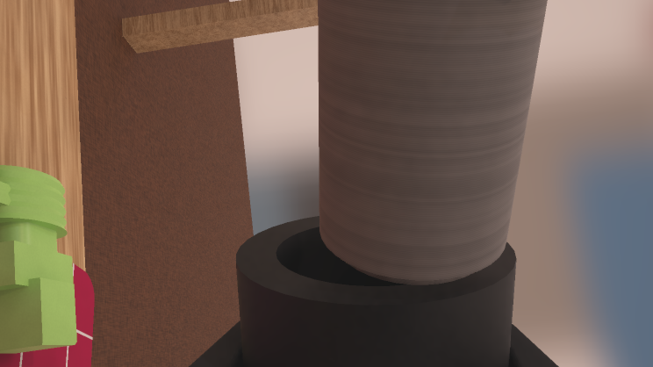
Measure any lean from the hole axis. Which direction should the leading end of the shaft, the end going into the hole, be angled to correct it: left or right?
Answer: right
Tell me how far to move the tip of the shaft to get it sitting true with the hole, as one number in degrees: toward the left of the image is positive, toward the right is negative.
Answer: -3°
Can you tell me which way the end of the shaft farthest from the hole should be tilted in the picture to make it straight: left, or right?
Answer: Left
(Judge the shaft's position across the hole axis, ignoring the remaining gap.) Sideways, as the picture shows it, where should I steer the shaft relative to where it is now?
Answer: Further left
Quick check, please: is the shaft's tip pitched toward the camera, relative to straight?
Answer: No
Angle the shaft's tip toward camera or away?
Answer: toward
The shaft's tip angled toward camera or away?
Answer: away
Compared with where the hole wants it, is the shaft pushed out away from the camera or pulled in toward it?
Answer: Pulled in
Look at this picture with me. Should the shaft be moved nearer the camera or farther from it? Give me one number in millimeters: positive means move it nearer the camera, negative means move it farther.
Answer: -7.2 mm
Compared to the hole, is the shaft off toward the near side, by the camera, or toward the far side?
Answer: Toward the near side, 7.2 mm.
